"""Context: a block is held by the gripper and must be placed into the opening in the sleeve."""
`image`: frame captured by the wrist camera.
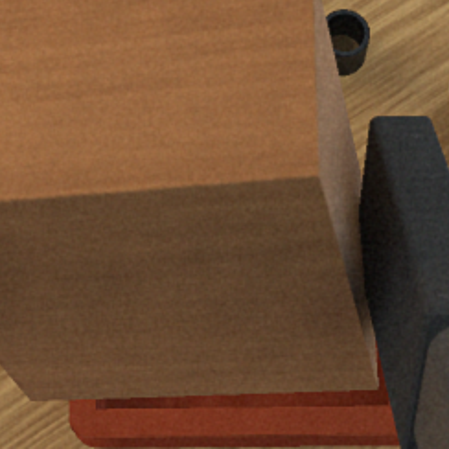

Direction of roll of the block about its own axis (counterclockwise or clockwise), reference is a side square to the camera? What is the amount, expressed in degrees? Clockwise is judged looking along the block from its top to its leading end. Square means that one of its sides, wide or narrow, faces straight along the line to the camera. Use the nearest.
clockwise, 26°
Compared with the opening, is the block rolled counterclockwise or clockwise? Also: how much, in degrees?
clockwise, 1°
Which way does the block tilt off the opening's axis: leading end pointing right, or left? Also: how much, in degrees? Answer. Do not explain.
right, 9°
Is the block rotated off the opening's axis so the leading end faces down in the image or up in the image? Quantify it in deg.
down, 20°
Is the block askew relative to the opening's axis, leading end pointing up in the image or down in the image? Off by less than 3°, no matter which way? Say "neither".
down
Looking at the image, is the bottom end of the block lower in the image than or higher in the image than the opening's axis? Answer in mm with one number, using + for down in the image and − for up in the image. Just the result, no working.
3.2
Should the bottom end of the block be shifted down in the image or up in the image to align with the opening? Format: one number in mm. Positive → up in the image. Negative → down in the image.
3.2
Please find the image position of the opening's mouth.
[239, 309]
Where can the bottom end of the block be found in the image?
[202, 296]
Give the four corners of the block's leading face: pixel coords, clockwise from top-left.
[57, 220], [366, 196], [378, 390], [31, 401]
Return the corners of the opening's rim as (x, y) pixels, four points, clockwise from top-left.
[97, 220], [378, 212], [394, 405], [95, 409]
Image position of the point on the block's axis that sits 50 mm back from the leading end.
[113, 113]
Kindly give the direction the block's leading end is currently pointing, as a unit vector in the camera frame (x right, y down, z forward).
[0.26, 0.65, 0.72]
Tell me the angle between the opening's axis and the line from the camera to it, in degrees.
6°
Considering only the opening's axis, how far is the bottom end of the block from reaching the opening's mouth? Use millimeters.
Unclear when looking along the axis: probably 39 to 63 mm. A look from the side would help.
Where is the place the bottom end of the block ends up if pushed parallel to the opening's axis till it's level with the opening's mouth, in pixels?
[219, 325]
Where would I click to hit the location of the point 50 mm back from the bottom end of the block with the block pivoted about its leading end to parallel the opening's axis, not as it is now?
[173, 247]
